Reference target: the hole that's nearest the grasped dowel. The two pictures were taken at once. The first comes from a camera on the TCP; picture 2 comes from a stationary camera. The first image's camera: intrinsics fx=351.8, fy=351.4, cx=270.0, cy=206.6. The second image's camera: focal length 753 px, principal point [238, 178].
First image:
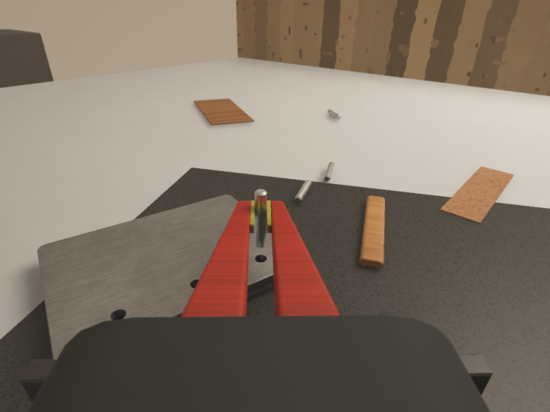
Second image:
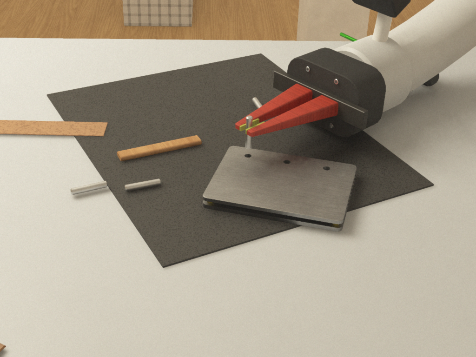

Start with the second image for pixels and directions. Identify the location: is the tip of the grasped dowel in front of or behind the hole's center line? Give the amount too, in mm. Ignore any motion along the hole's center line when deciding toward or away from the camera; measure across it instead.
In front, 0.1 mm
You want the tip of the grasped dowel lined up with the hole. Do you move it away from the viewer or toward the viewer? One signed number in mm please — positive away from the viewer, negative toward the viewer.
0.1
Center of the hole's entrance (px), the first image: [260, 258]
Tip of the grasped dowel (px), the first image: [260, 245]
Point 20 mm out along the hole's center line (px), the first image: [260, 224]
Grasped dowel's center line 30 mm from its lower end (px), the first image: [260, 191]
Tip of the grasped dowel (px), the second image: [248, 148]
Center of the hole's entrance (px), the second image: [248, 155]
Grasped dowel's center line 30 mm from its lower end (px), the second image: [249, 116]
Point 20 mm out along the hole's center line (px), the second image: [248, 135]
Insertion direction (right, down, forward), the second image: [-0.02, 0.84, 0.54]
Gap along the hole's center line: 7.8 mm
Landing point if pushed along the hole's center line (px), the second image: [248, 155]
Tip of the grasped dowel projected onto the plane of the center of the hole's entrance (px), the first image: [260, 258]
